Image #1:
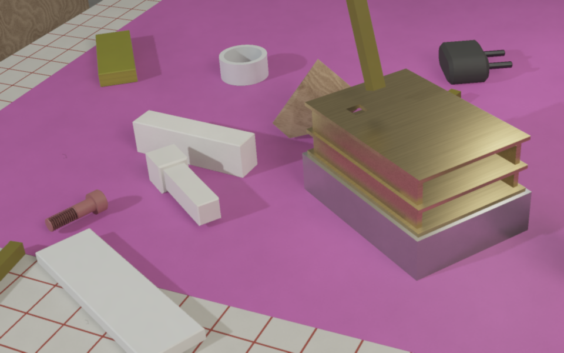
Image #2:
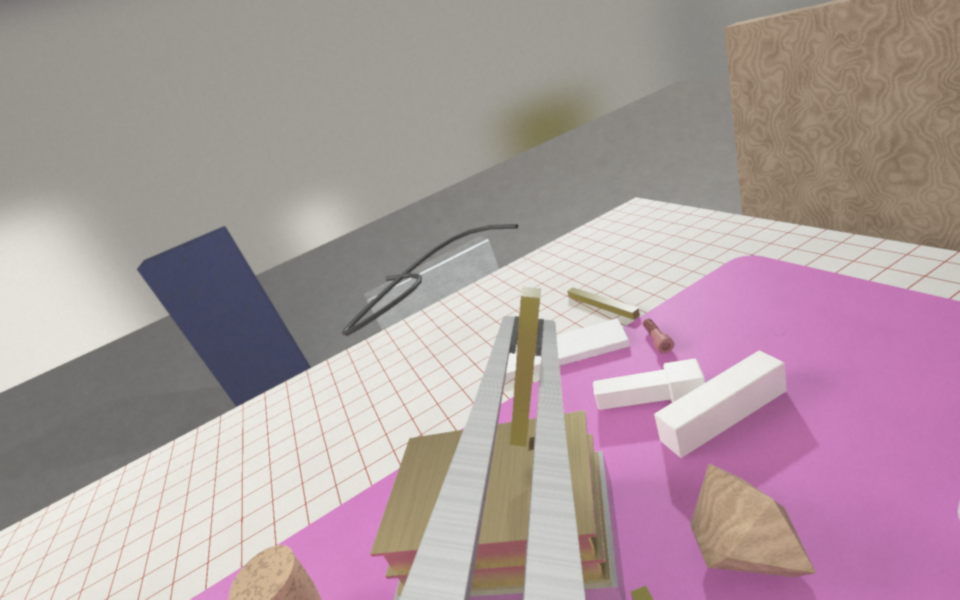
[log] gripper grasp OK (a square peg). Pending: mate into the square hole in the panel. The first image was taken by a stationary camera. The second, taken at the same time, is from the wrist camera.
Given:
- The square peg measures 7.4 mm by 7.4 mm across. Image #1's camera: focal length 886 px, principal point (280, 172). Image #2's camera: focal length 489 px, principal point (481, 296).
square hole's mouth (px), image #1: (357, 109)
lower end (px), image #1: (375, 88)
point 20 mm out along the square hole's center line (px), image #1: (356, 74)
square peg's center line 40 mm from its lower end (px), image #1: (358, 10)
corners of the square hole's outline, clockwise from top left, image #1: (346, 108), (359, 104), (368, 110), (355, 115)
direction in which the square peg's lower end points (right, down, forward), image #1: [0.24, 0.94, 0.24]
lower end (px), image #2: (518, 439)
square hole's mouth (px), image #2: (537, 442)
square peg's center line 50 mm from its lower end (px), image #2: (526, 349)
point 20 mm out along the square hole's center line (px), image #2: (525, 411)
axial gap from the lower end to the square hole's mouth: 11.5 mm
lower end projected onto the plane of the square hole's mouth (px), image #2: (525, 457)
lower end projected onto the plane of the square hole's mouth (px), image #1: (376, 108)
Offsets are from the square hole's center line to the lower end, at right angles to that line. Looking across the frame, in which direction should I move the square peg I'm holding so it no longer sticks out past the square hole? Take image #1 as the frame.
To the left.
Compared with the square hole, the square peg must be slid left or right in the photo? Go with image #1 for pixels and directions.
Left
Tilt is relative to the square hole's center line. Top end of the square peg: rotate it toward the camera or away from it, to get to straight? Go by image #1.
Toward
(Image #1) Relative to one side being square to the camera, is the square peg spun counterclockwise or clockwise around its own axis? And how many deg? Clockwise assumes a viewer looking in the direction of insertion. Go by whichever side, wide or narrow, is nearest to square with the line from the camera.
Unclear from this view: somewhere between 13 deg counterclockwise and 46 deg counterclockwise. A closer look or another angle would help.
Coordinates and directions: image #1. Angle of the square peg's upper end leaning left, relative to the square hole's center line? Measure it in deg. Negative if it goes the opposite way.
12
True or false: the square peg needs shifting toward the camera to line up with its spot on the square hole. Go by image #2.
False
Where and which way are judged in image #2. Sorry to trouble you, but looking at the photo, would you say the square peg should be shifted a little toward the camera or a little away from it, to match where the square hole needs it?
away
